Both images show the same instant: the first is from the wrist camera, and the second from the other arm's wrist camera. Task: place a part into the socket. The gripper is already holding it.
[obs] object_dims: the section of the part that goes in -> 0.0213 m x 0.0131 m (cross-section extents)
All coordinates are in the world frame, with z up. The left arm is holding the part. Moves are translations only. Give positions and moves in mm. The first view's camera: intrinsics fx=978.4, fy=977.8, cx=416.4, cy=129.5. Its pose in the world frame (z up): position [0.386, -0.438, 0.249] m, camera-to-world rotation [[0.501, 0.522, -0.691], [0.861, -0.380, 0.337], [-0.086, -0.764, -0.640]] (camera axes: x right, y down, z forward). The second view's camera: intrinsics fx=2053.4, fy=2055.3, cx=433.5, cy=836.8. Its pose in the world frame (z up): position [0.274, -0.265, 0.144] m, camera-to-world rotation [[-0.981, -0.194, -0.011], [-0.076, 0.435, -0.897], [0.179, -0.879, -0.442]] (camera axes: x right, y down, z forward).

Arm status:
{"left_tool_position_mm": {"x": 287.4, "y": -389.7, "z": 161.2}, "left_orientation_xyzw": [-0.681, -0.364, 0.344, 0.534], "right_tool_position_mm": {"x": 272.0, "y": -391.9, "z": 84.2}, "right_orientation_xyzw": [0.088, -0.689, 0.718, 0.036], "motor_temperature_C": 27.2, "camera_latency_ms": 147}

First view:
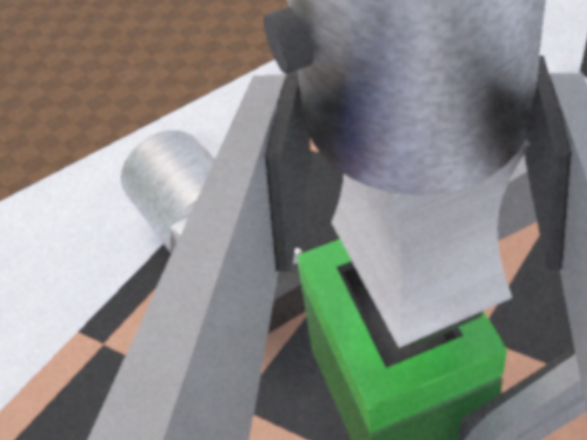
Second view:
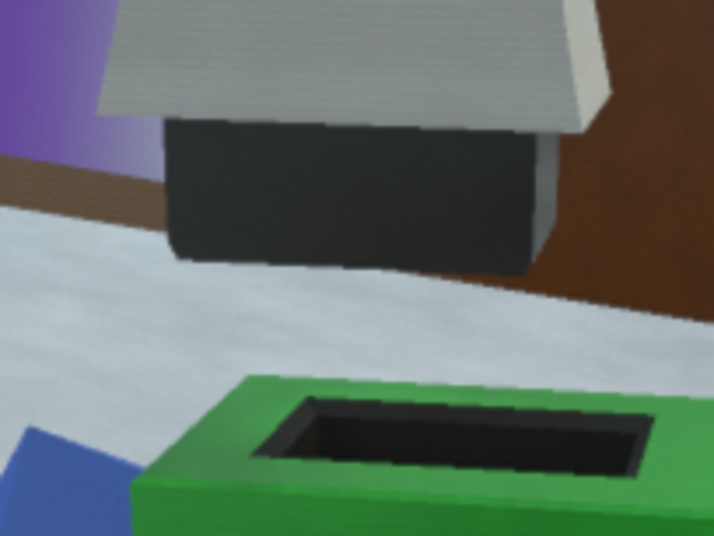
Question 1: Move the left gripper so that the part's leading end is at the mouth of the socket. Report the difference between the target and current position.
{"x": -7.5, "y": -1.2, "z": -10.3}

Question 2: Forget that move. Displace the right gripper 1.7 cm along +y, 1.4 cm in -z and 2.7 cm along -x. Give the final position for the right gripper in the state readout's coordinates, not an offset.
{"x": 245.0, "y": -374.9, "z": 70.2}
